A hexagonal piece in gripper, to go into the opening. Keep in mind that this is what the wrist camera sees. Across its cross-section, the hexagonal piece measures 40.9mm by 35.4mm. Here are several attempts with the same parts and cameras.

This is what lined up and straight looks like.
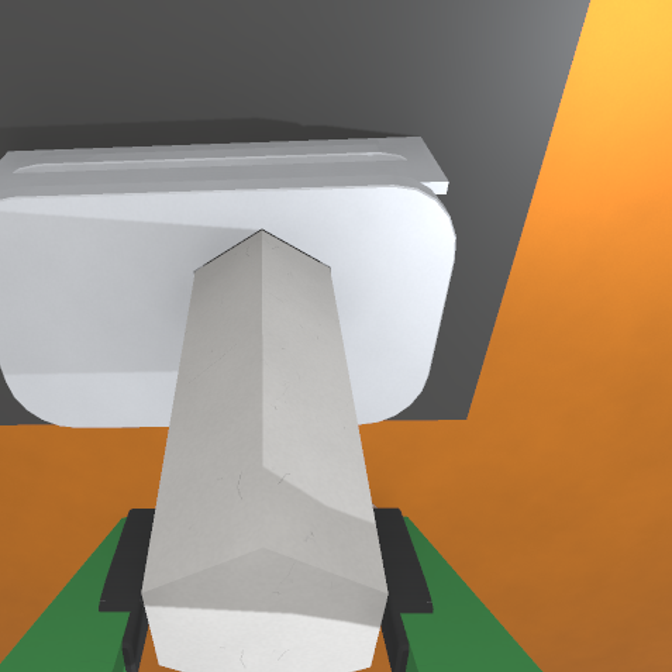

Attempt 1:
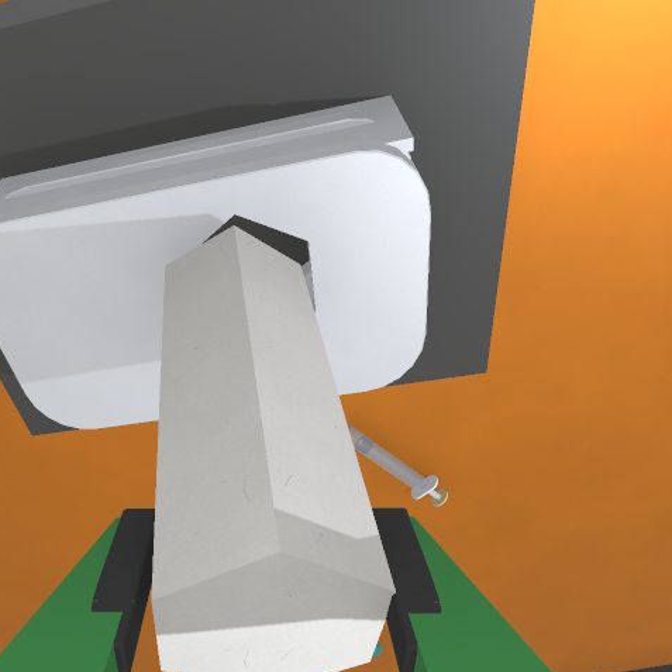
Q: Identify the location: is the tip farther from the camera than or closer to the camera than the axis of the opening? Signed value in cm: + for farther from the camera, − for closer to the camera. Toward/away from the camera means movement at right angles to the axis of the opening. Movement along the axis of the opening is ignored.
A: -0.06

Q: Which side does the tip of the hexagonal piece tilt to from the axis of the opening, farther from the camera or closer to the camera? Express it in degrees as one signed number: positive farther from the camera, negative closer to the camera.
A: 0.5

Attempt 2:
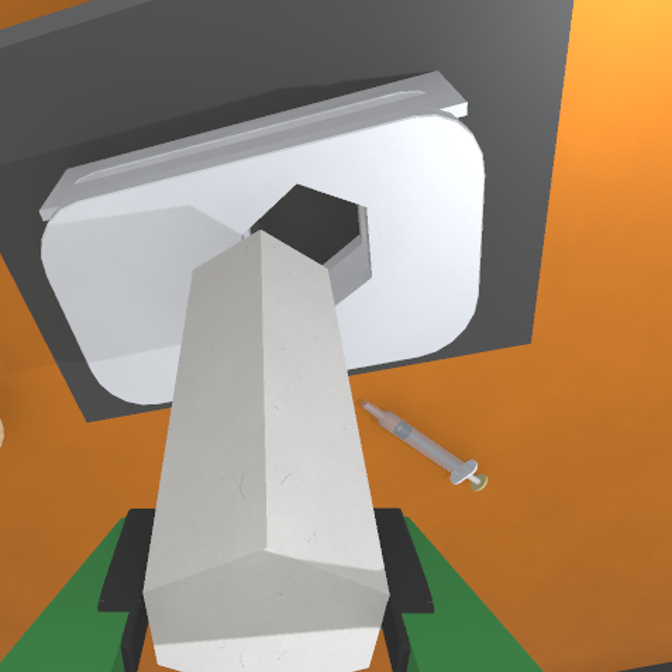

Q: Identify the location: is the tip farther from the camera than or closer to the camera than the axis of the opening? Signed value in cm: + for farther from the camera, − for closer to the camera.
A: 0.15

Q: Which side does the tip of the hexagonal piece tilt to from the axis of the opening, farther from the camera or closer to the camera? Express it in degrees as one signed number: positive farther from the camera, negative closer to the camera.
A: -0.2

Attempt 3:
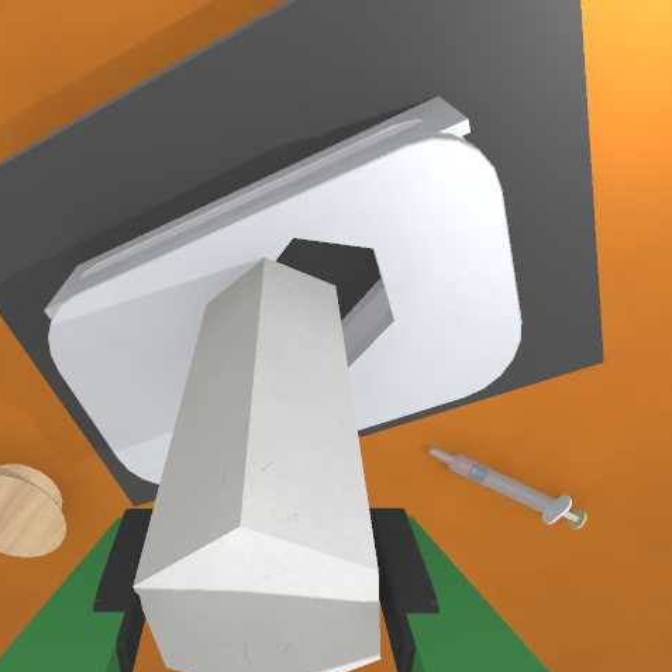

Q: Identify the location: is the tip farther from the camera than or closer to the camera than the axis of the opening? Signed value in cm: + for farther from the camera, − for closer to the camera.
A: 0.49

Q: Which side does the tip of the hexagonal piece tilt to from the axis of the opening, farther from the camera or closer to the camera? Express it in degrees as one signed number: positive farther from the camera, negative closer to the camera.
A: 0.0

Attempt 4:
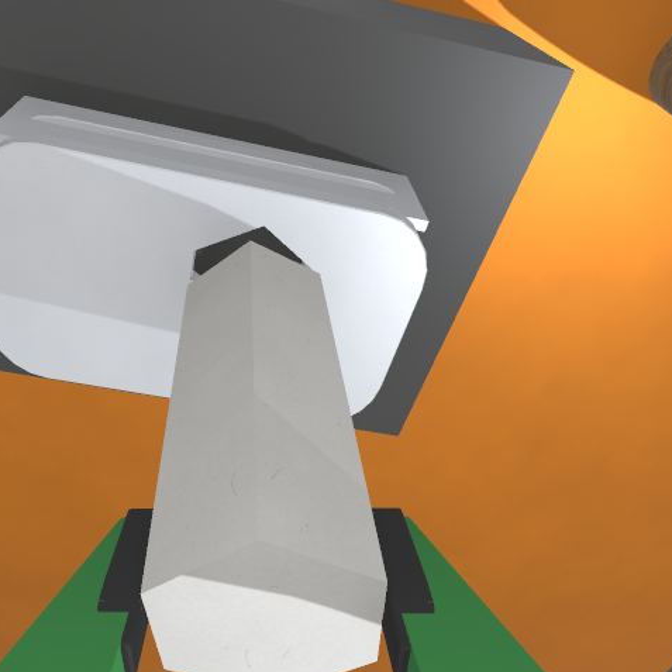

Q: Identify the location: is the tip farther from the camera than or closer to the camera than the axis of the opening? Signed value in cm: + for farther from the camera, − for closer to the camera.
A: -0.23

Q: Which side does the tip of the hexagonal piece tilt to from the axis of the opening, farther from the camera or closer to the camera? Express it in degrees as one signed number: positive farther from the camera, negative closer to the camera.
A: 1.9

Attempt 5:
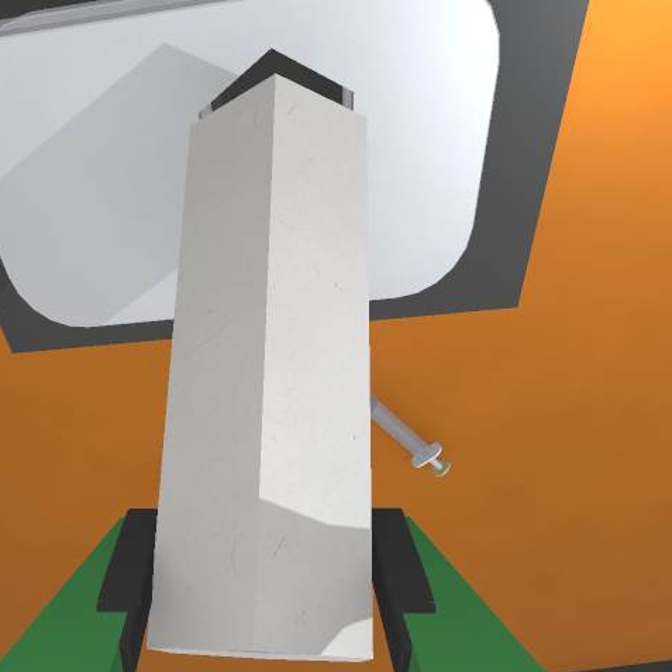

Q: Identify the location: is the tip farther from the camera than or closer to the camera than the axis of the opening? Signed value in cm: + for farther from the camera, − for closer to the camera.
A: -0.40

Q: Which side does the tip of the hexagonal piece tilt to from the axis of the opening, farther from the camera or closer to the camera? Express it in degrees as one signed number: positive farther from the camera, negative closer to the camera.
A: -27.2

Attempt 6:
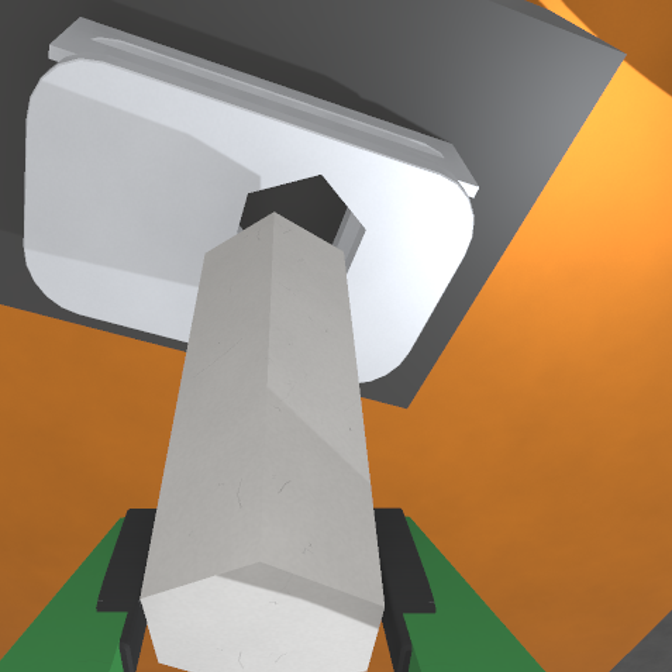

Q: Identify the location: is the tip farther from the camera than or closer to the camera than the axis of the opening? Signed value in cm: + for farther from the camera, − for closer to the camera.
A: -0.13

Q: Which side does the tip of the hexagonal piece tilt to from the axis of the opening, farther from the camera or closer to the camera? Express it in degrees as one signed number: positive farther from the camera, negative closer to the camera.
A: -2.0

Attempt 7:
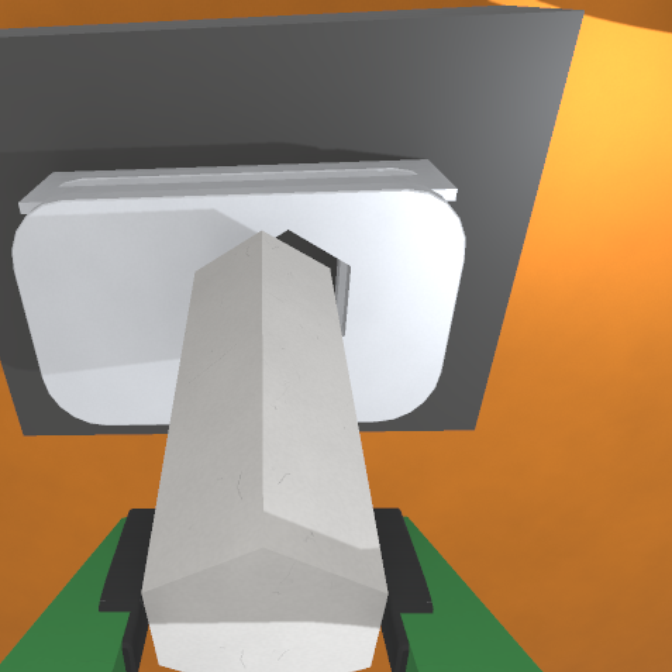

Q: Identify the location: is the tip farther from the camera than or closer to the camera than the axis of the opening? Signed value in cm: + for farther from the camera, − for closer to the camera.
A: -0.54

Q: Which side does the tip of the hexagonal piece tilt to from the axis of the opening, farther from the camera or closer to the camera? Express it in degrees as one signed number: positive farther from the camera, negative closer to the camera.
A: -5.5
